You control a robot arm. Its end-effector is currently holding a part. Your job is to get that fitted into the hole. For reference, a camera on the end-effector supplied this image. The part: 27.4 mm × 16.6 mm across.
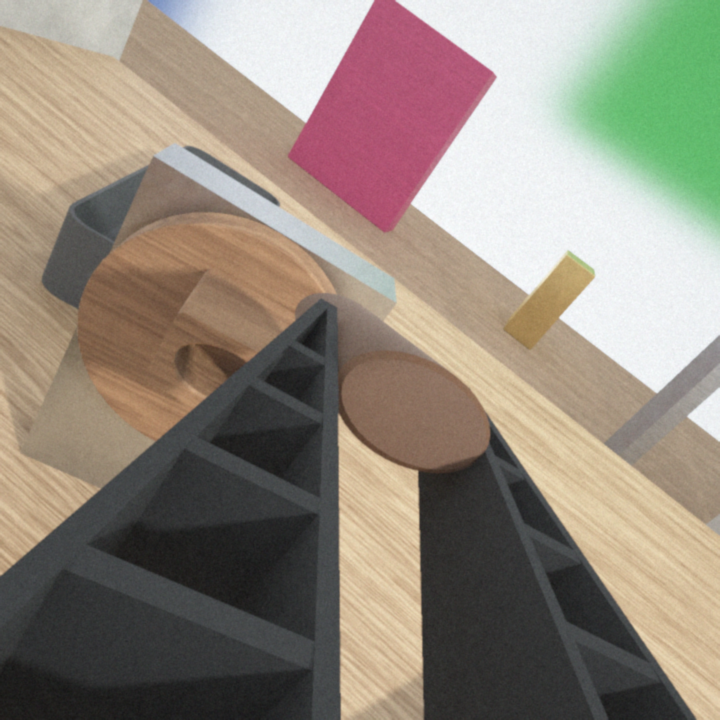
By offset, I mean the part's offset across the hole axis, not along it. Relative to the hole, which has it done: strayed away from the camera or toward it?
toward
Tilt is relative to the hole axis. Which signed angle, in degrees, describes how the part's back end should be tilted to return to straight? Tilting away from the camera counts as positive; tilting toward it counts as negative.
+18°
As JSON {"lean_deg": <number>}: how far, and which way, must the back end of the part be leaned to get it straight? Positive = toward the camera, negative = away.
{"lean_deg": -18}
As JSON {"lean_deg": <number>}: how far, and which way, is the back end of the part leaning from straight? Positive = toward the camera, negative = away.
{"lean_deg": 18}
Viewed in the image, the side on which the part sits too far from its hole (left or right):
Right
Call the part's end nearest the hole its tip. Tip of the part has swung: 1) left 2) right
1
